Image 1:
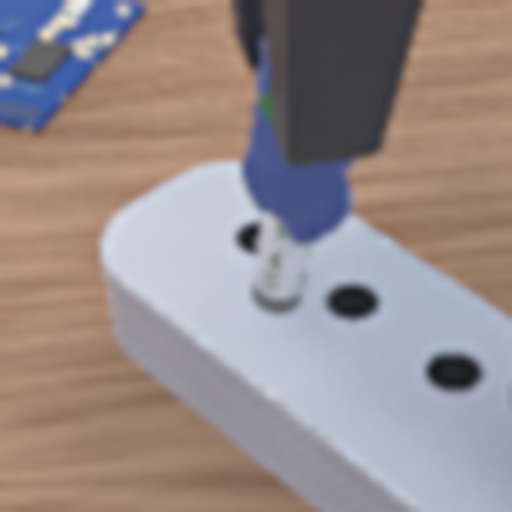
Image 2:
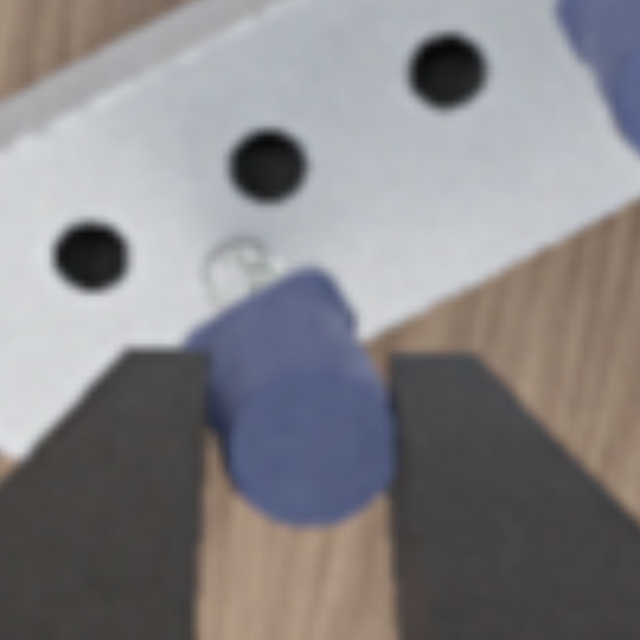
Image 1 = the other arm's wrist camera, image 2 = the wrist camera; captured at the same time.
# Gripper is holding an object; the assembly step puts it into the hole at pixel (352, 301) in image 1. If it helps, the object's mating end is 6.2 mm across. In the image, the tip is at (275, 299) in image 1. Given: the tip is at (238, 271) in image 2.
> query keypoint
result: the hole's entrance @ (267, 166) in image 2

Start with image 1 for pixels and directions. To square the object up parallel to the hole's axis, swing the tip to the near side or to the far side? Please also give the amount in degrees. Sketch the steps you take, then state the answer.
If it were straight, the object would be seen about 46° from end-on
It's seen about 42° from end-on
Its tail end leans 46 - 42 = 4° to the near side, so its tip points to the far side
So: Near side, 4°
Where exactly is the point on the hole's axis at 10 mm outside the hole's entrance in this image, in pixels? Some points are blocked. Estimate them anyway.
(353, 242)
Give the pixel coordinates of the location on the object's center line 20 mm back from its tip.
(296, 184)
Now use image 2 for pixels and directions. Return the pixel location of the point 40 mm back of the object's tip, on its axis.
(303, 425)
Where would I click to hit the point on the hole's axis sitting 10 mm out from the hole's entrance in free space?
(270, 209)
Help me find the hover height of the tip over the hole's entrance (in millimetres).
0.6 mm
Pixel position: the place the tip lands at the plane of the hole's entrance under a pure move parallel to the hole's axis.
(238, 268)
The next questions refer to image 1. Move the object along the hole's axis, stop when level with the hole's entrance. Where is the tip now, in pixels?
(275, 302)
